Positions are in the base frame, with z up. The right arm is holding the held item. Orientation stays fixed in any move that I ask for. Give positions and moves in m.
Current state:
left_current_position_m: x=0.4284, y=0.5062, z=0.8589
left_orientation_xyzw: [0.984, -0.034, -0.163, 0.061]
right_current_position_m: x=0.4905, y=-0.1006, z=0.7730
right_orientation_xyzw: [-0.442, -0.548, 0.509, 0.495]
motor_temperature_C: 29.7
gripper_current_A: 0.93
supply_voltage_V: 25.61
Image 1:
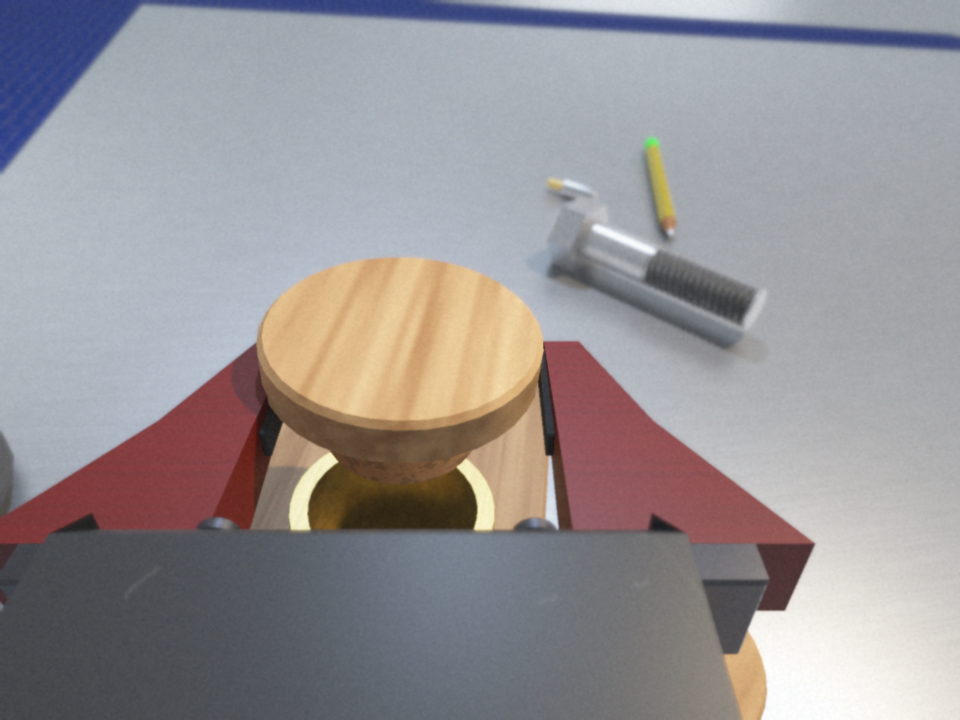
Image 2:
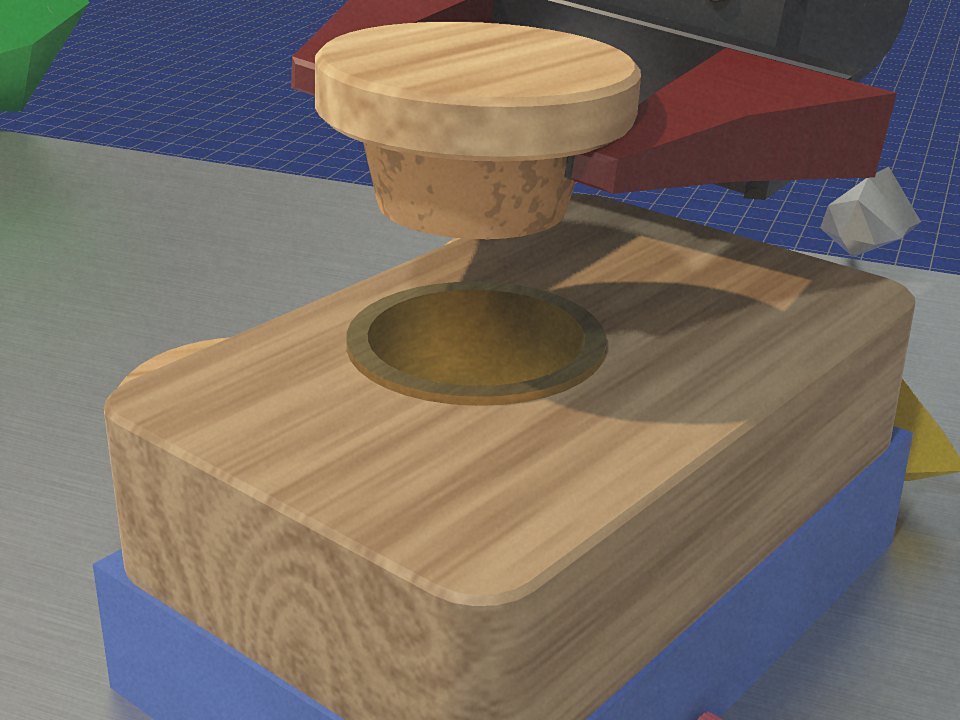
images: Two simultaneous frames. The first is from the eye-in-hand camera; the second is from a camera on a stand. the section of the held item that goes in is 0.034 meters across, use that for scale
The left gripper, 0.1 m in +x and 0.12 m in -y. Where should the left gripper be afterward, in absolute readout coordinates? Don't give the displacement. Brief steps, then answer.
Now at x=0.4284, y=0.5062, z=0.8589
Move by x=0.1000, y=-0.1200, z=0.0000
x: 0.4284 + 0.1000 = 0.5284
y: 0.5062 - 0.1200 = 0.3862
z: 0.8589 + 0.0000 = 0.8589
So: x=0.5284, y=0.3862, z=0.8589
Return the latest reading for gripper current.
0.93 A
